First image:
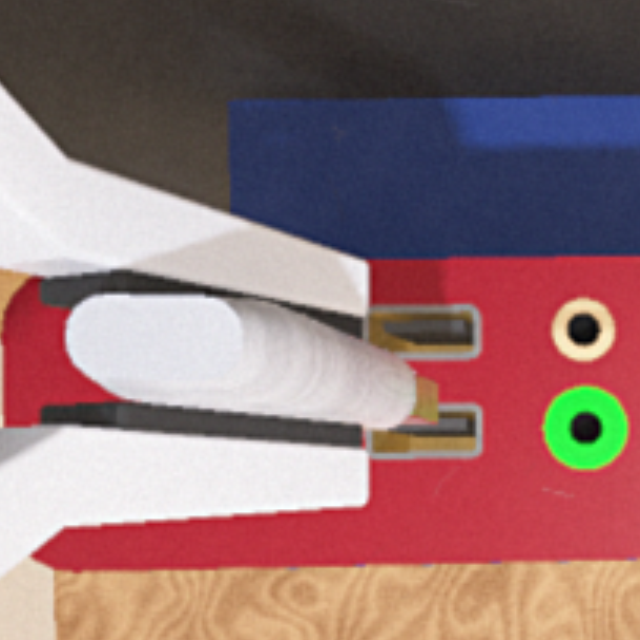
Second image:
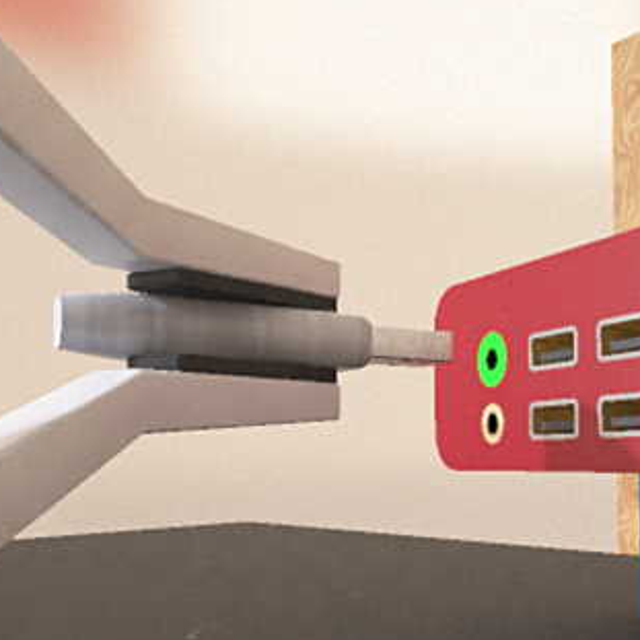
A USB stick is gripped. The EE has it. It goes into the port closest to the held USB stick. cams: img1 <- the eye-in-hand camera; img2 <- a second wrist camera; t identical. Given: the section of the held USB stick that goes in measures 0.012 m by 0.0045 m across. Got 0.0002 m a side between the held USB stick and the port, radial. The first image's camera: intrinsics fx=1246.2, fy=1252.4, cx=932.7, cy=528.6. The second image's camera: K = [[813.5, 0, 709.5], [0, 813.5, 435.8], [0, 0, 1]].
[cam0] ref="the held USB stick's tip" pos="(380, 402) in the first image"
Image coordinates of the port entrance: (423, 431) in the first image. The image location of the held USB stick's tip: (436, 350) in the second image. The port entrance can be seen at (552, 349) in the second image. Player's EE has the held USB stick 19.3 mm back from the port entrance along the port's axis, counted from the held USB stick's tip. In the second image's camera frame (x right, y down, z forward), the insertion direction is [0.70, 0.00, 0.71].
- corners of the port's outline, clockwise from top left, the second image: (531, 338), (574, 330), (574, 360), (531, 367)
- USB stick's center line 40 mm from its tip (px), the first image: (193, 348)
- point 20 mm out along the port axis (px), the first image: (352, 416)
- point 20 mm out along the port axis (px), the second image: (440, 339)
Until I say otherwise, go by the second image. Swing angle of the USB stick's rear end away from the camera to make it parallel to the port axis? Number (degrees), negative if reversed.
-4
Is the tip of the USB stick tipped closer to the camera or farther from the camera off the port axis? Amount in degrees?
closer, 4 degrees
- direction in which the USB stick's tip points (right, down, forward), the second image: [0.75, 0.00, 0.66]
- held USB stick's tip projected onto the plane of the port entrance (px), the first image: (445, 418)
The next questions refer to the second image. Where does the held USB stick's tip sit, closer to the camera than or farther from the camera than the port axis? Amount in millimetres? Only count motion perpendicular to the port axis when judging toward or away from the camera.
farther, 2 mm
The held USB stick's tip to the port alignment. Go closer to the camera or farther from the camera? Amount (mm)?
closer, 2 mm
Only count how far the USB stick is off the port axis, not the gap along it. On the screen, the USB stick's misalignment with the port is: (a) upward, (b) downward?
(b) downward
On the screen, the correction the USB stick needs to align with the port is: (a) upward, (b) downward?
(a) upward
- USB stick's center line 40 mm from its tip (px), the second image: (114, 326)
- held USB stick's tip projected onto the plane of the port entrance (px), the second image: (543, 359)
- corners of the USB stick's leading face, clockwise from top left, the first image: (320, 380), (439, 381), (439, 424), (320, 423)
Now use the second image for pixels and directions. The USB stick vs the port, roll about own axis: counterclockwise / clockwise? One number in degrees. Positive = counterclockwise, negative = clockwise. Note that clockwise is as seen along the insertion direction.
-1
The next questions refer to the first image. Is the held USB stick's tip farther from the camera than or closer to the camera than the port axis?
closer
